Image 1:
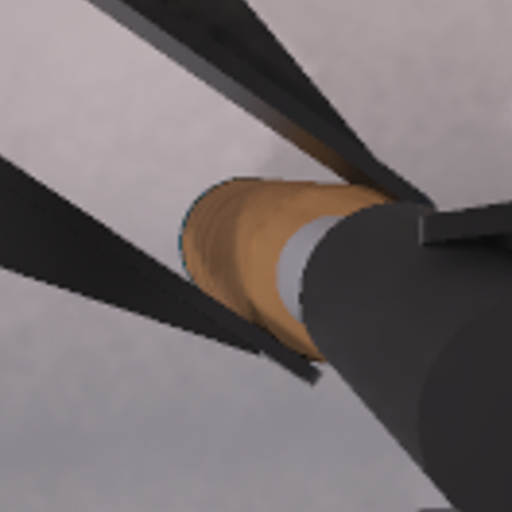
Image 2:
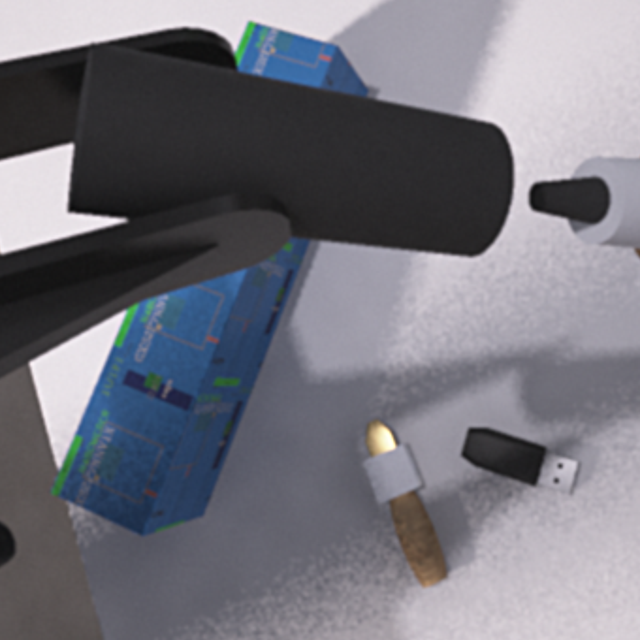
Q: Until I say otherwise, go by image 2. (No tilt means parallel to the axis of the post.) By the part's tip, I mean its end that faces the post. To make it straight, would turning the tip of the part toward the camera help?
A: No
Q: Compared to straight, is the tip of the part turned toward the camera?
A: Yes
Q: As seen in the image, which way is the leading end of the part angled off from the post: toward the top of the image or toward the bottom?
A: bottom
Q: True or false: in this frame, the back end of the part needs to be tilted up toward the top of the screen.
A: False
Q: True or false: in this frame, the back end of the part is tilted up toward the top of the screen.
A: True
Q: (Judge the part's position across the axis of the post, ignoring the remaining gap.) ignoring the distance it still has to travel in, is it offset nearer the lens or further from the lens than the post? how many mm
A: nearer the lens, 1.8 mm
